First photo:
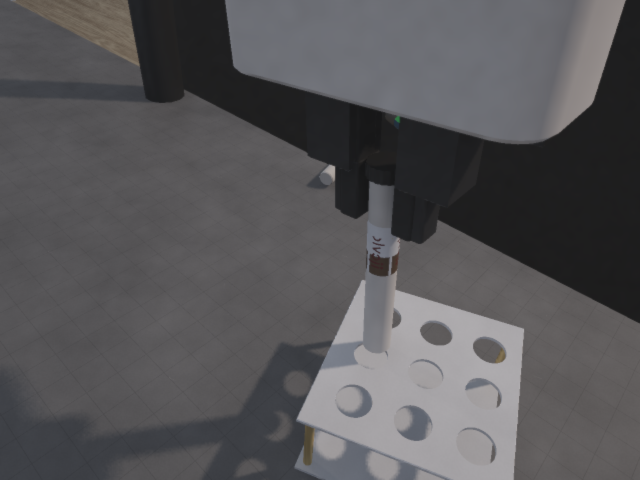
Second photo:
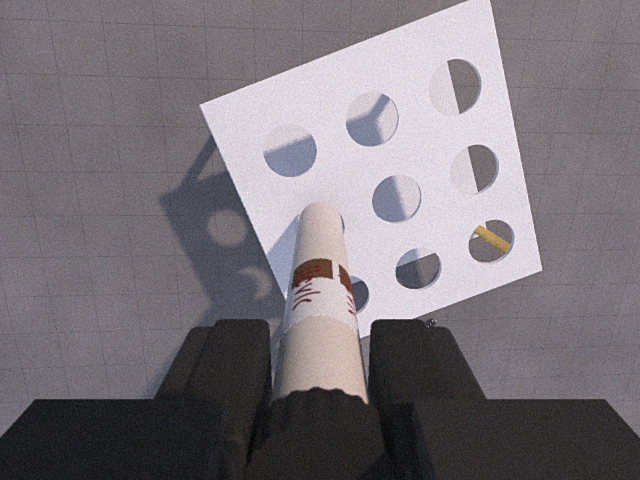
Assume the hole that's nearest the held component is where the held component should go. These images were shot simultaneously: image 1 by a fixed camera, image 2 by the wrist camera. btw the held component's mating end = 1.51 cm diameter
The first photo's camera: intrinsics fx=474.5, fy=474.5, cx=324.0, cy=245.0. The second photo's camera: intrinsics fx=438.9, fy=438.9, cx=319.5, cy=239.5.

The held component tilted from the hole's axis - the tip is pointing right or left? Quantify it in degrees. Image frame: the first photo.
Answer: 5 degrees right
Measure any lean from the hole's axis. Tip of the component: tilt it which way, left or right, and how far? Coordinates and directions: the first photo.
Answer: 5° to the left
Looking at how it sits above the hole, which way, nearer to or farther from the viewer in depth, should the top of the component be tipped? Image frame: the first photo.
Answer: Toward the viewer
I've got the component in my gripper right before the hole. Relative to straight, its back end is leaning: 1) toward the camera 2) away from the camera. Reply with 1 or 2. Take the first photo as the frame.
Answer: 2
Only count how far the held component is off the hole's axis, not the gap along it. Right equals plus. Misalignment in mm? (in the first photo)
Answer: 1.7 mm
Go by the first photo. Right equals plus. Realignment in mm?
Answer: -1.7 mm
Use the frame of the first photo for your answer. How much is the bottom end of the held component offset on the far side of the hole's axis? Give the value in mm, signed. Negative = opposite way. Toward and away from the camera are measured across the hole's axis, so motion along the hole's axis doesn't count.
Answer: 4.2
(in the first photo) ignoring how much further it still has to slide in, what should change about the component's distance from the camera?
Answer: make it closer
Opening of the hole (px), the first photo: (371, 355)
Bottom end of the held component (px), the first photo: (376, 344)
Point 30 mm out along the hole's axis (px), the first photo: (378, 318)
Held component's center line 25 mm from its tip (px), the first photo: (378, 310)
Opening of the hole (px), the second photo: (319, 229)
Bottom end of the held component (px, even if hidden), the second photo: (320, 221)
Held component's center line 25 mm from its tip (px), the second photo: (320, 245)
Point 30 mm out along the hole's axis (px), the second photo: (329, 258)
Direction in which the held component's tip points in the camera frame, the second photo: [0.00, -0.33, 0.94]
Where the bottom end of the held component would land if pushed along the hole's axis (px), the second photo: (318, 217)
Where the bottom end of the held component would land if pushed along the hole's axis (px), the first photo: (375, 349)
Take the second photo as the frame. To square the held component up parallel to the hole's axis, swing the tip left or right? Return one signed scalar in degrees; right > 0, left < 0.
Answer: -6
